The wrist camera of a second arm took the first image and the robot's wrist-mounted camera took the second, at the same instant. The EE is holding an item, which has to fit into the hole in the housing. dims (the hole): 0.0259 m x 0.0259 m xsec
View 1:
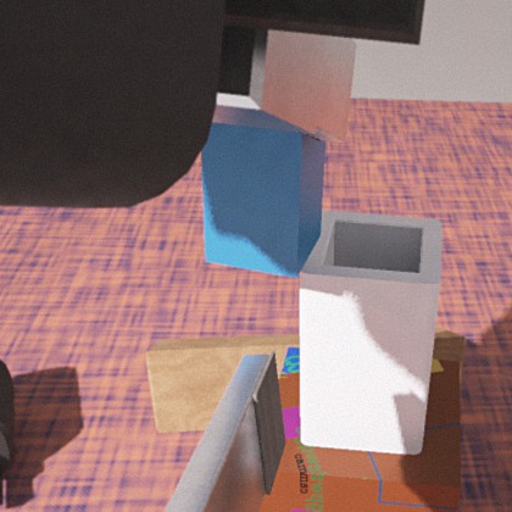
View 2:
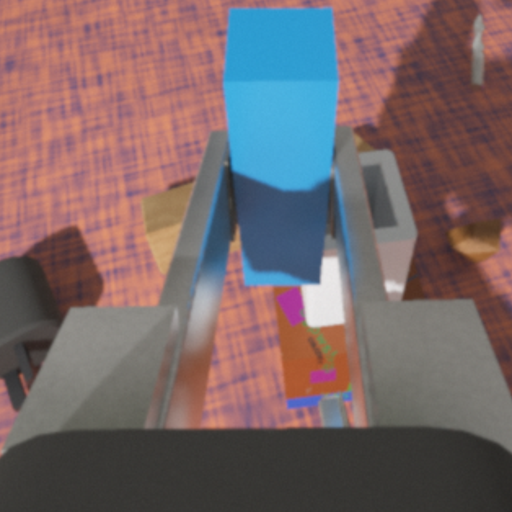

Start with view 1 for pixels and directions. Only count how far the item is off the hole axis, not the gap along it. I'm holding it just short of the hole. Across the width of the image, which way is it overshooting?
To the left.
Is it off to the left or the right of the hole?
left
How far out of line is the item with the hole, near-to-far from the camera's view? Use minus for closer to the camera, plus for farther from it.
-18 mm
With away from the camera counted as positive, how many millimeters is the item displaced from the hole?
-18 mm
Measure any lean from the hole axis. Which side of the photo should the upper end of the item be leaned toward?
The left.
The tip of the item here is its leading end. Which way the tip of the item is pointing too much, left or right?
It points too much to the left.
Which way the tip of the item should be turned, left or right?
It should be turned to the right.
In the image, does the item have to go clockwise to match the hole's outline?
No.
